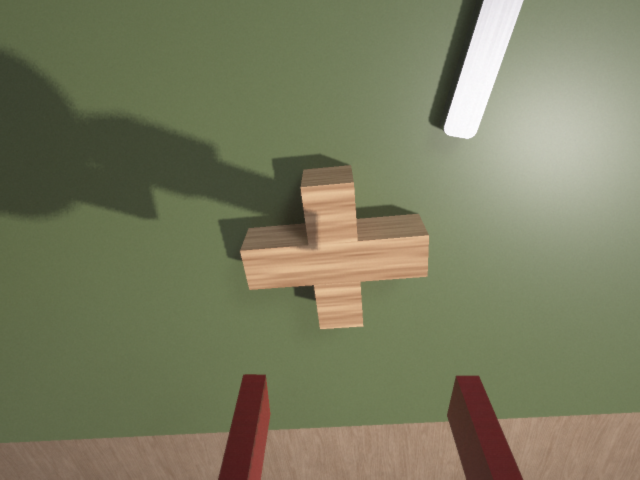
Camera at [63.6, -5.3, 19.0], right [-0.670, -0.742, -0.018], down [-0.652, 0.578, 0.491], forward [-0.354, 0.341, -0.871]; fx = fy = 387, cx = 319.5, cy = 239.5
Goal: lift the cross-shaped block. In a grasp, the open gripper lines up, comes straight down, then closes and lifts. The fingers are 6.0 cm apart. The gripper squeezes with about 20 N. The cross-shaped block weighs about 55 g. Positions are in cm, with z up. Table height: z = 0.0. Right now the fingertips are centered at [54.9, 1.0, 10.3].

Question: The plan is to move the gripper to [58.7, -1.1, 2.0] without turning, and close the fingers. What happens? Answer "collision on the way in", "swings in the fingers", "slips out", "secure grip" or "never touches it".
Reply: secure grip

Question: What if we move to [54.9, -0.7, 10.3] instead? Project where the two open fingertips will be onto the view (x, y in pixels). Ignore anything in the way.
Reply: [305, 370] and [496, 371]

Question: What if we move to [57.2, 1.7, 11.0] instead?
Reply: [196, 383] and [395, 384]

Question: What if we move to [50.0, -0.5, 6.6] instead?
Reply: [382, 365] and [518, 366]

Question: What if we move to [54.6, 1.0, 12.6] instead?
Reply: [266, 464] and [478, 466]

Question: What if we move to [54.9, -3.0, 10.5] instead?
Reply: [361, 337] and [568, 338]
